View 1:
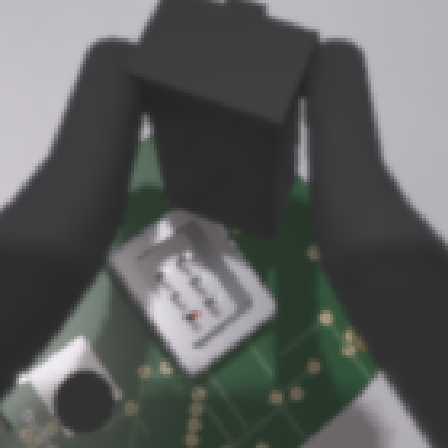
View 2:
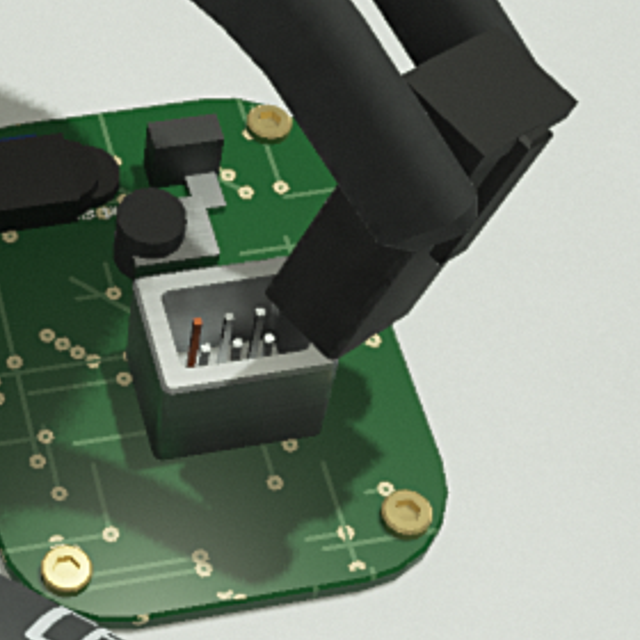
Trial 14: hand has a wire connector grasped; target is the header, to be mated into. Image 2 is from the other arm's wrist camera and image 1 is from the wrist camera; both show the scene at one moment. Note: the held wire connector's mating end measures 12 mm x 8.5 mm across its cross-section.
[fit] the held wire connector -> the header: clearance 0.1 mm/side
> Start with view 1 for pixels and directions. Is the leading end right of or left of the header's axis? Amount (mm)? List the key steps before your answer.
Leading end at (232, 189), header at (194, 283)
Gap along the axis ≈ 11.2 mm
Pushed straight in, it lands at (214, 205)
Its miss has a component of 18.6 px right
Scale that way ≈ 8.61 px/mm
Offset = 18.6 / 8.61 = 2.2 mm
Answer: right, 2.2 mm
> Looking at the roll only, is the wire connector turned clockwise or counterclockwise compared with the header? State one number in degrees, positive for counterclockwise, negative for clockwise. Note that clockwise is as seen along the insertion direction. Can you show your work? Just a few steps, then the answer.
Across its leading end, its midline runs from (180, 170) to (286, 207)
Matched to the header, that would run from (198, 149) to (268, 231)
So it's rolled about 31° counterclockwise
Answer: +31
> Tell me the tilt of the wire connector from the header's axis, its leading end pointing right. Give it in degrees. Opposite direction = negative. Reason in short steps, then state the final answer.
Leading end at (232, 189)
20 mm back along its center line: (225, 94)
If it were straight, that would be at (276, 149)
The difference has a component of 49.1 px left
At about 11.43 px/mm, that's 49.1 / 11.43 = 4.3 mm
Its tail end leans asin(4.3 / 20) = 12° that way, so its leading end points right
Answer: +12
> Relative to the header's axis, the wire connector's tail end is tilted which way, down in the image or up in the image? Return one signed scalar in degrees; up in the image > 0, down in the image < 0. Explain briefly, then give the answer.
Leading end at (232, 189)
20 mm back along its center line: (225, 94)
If it were straight, that would be at (276, 149)
The difference has a component of 55.6 px up in the image
At about 11.33 px/mm, that's 55.6 / 11.33 = 4.9 mm
Its tail end leans asin(4.9 / 20) = 14° that way, so its leading end points down in the image
Answer: +14
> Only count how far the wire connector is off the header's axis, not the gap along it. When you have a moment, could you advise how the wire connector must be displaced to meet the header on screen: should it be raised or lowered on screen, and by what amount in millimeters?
Lowered, 9.0 mm
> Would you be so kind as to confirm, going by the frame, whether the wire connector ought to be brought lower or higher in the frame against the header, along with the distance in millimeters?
Lower, 9.0 mm
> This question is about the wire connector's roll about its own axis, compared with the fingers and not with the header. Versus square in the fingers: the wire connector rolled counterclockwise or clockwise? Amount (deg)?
clockwise, 20 degrees
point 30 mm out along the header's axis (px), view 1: (249, 257)
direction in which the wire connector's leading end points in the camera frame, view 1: [0.01, 0.50, 0.87]
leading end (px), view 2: (336, 303)
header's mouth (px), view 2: (235, 320)
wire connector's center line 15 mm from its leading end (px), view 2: (418, 190)
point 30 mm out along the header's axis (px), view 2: (273, 107)
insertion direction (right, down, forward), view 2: [-0.02, 0.62, 0.79]
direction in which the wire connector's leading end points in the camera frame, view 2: [-0.33, 0.65, 0.68]
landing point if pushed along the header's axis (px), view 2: (319, 375)
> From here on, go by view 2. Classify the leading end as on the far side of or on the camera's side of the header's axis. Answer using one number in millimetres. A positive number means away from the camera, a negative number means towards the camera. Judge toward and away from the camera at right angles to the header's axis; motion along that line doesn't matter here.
-3.9
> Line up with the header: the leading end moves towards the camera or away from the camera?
away
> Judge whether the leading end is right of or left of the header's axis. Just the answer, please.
right
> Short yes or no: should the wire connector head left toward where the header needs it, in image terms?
Yes
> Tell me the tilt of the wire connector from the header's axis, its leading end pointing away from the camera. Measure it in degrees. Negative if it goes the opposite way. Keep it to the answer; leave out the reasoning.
-10
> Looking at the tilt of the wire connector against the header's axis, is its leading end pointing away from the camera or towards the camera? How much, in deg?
towards, 10 degrees
